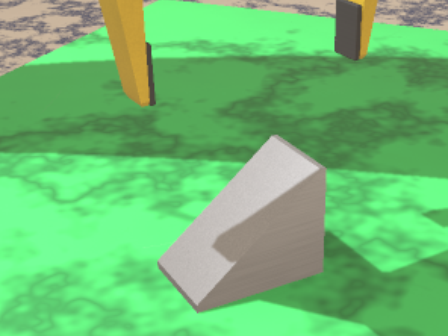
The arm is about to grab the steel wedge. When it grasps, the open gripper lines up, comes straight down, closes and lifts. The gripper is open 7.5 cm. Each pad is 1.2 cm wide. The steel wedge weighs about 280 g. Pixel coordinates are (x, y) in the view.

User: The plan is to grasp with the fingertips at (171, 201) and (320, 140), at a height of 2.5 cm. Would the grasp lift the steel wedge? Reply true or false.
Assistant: false
